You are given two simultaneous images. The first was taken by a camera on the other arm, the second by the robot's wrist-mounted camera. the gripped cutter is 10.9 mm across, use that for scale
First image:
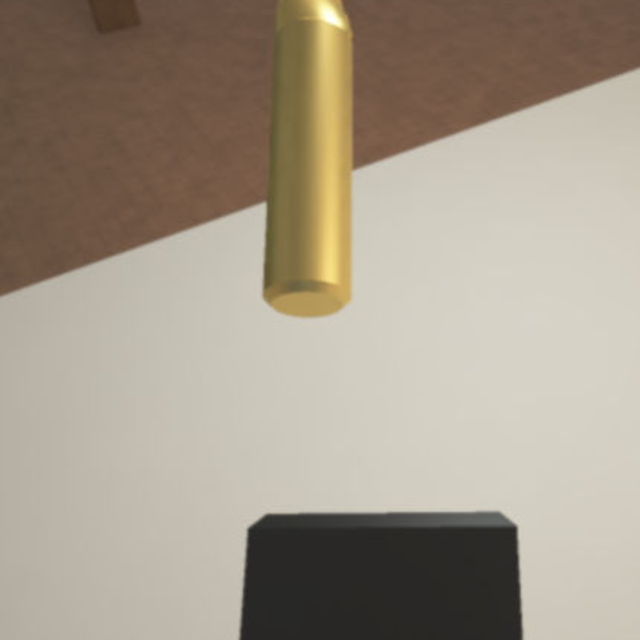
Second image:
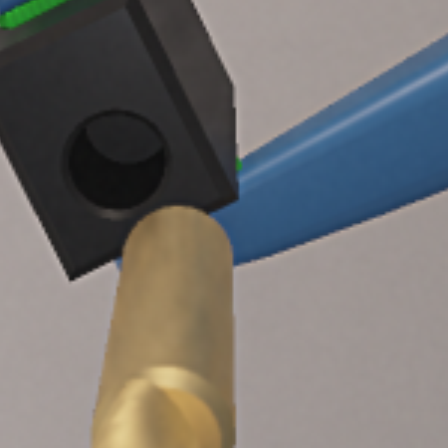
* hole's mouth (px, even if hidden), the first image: [355, 520]
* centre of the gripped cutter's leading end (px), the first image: [307, 305]
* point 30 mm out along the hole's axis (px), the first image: [361, 282]
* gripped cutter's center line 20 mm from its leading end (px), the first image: [310, 163]
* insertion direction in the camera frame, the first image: [0.01, 0.92, -0.38]
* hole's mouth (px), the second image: [116, 164]
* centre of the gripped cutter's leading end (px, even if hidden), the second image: [178, 256]
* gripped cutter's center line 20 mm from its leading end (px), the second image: [171, 334]
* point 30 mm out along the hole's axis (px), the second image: [96, 243]
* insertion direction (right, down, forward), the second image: [-0.01, -0.06, 1.00]
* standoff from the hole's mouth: 0.025 m
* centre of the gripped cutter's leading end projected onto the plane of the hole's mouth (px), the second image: [184, 189]
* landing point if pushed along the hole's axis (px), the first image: [296, 516]

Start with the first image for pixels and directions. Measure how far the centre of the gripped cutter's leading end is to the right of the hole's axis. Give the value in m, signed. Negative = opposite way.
-0.007

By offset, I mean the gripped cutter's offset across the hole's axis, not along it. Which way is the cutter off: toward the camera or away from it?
Toward the camera, 5 mm.

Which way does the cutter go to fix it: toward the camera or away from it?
Away from the camera, 5 mm.

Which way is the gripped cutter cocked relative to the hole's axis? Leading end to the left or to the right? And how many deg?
2 degrees right

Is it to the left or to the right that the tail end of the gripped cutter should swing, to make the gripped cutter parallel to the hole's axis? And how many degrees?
2 degrees right

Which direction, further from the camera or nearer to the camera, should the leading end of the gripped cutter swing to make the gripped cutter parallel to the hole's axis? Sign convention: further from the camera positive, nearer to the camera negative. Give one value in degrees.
1
